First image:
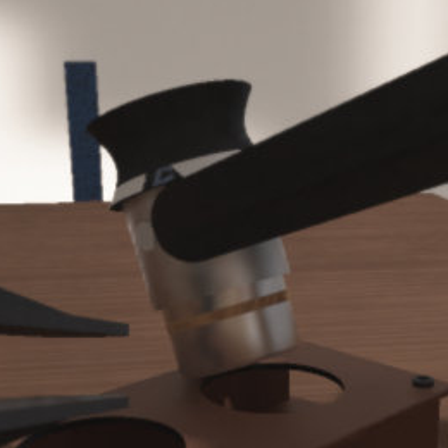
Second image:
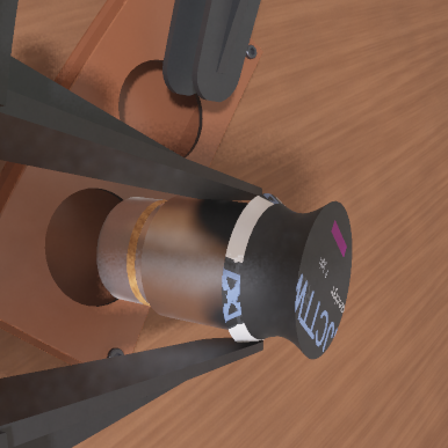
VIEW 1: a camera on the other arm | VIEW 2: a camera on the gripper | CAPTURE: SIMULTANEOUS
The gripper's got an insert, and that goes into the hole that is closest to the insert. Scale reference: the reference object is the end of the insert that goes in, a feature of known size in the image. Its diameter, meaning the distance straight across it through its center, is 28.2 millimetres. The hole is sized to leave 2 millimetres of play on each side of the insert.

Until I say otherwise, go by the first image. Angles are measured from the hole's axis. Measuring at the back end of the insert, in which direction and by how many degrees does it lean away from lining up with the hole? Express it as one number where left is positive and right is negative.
+16°

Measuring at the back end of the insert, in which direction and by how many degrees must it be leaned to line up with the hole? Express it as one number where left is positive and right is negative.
-16°

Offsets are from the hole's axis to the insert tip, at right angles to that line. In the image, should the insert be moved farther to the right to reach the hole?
Yes

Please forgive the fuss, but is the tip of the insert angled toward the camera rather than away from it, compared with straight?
Yes

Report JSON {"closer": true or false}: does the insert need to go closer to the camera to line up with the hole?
{"closer": true}
